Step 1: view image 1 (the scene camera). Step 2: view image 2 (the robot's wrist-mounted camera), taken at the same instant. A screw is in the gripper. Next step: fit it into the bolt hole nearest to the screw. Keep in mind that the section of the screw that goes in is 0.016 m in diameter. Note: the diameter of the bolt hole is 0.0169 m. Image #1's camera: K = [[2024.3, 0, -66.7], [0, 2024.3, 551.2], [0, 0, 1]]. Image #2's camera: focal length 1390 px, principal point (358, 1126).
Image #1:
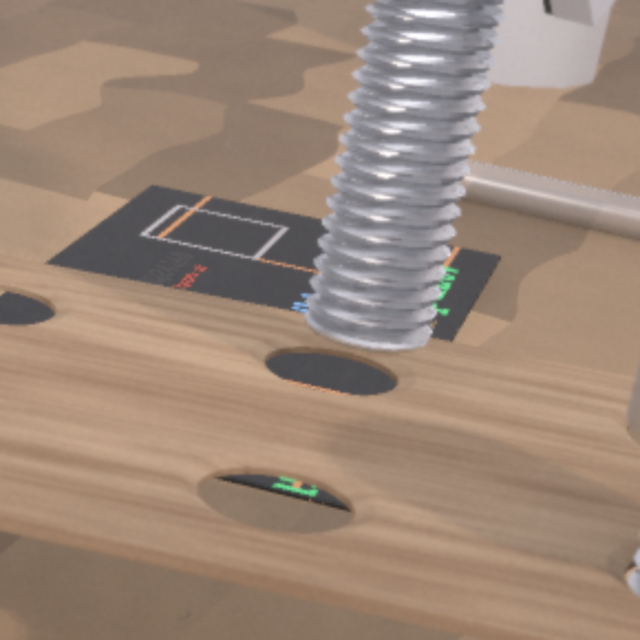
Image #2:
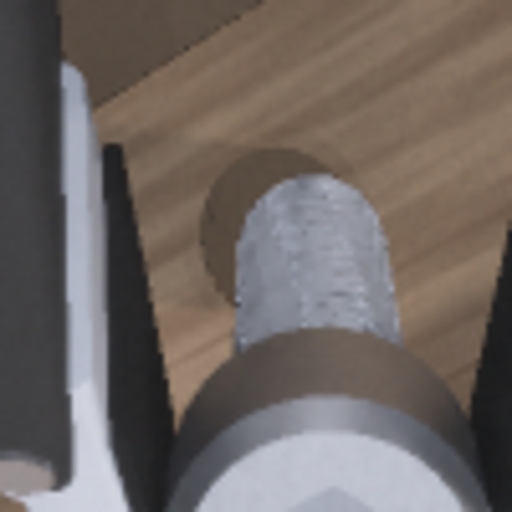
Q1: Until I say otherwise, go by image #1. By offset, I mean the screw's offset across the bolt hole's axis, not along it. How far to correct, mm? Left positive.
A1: 3 mm

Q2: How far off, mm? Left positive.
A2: -3 mm

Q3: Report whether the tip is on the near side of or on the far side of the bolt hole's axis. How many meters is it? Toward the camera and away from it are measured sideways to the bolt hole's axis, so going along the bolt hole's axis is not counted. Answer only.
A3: Near side, 0.002 m

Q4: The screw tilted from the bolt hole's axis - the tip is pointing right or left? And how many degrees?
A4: Left, 1°
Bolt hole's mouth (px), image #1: (332, 364)
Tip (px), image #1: (365, 332)
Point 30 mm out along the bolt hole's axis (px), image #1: (378, 128)
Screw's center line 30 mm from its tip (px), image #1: (418, 91)
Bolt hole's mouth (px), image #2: (279, 243)
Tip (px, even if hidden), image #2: (313, 259)
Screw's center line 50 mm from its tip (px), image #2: (324, 477)
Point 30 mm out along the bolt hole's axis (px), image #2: (275, 358)
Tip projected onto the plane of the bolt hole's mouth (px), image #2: (312, 241)
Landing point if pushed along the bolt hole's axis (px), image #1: (356, 373)

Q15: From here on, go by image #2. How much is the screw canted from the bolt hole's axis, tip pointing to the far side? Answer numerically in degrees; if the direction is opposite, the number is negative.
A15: 1

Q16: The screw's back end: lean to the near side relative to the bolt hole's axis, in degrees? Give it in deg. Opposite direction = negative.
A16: 1
